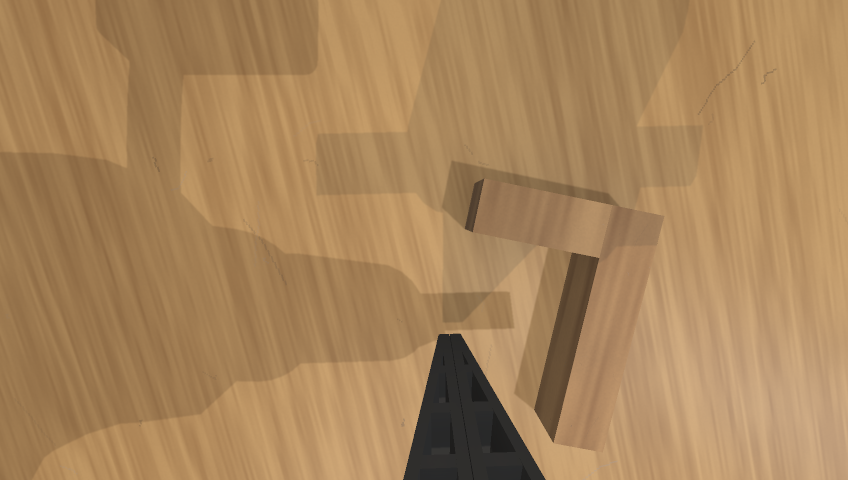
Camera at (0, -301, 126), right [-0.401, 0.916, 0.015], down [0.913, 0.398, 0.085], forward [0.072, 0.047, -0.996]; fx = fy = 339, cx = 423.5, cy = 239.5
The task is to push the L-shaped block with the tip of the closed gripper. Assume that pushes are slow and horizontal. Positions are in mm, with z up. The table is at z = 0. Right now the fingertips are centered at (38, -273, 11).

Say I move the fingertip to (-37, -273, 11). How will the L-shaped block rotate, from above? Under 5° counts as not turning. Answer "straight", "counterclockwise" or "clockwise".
clockwise

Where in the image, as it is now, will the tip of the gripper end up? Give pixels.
(541, 145)

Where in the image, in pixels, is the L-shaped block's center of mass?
(572, 288)

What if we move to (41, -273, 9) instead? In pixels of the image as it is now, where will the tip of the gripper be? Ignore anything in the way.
(445, 350)
